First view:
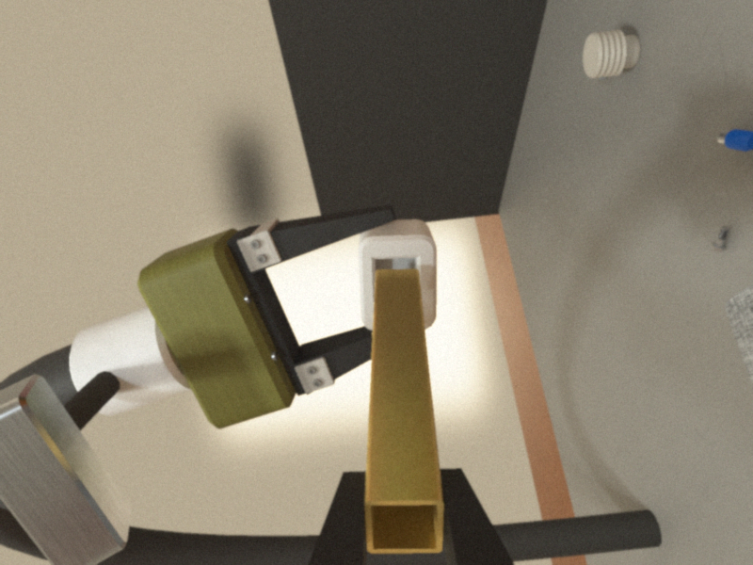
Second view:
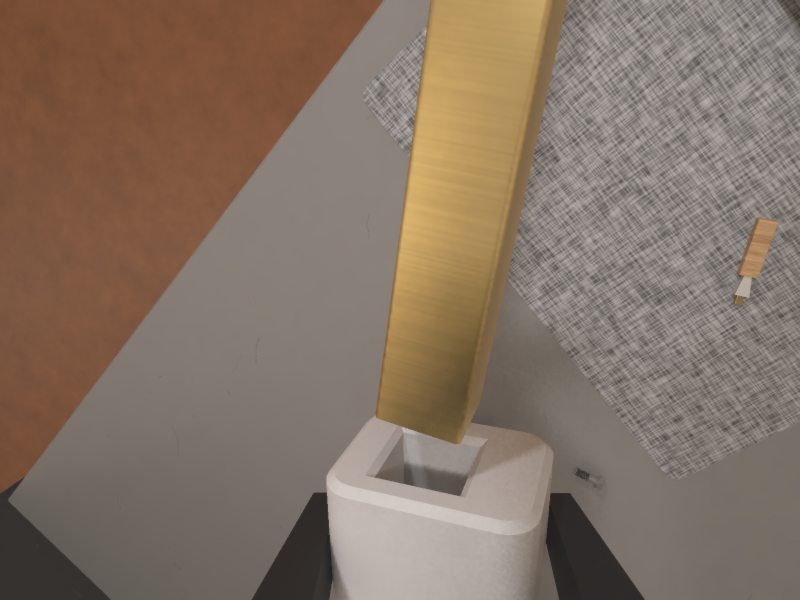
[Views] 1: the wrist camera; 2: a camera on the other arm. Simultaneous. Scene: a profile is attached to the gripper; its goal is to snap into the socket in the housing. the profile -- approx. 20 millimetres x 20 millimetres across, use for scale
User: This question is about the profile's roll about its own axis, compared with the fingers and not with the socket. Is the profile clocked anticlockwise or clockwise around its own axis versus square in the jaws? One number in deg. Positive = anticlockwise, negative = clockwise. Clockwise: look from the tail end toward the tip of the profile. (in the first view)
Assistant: 0.1

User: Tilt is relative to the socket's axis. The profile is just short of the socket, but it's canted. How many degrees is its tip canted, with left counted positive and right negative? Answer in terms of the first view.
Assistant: -2.5°

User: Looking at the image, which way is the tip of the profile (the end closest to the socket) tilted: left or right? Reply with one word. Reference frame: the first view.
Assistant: right

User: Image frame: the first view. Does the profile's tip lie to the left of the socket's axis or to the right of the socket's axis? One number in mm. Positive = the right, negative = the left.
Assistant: 0.0

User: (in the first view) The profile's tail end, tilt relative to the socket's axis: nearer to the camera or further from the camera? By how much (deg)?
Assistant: further, 8.9°

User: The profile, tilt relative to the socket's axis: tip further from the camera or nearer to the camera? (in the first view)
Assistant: nearer

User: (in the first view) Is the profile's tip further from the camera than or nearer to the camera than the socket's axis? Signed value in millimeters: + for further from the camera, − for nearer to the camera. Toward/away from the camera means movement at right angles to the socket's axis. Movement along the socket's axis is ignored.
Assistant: 0.0

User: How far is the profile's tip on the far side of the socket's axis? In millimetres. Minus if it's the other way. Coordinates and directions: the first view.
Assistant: 0.0
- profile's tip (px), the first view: (397, 288)
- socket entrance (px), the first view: (396, 279)
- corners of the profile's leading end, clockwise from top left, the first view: (375, 269), (419, 268), (419, 306), (376, 307)
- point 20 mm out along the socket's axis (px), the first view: (398, 293)
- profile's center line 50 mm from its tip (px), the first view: (399, 350)
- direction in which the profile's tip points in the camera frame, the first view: [0.02, -0.47, 0.88]
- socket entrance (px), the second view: (429, 456)
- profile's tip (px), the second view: (429, 407)
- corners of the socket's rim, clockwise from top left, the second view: (403, 427), (480, 441), (459, 491), (373, 472)
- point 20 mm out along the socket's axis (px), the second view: (429, 381)
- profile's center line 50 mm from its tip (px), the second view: (466, 197)
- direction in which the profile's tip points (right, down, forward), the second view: [-0.13, 0.90, 0.41]
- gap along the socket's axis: 13.3 mm
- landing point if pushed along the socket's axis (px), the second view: (429, 456)
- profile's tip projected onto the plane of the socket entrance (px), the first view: (396, 279)
